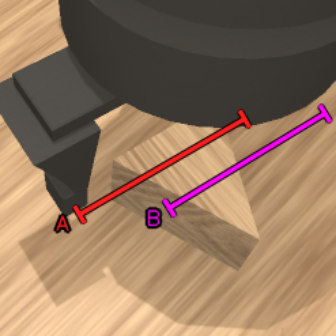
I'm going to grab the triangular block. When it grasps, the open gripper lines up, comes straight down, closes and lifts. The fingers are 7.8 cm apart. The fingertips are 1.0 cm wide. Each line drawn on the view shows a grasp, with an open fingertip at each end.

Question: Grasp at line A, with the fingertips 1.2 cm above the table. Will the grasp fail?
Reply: No.
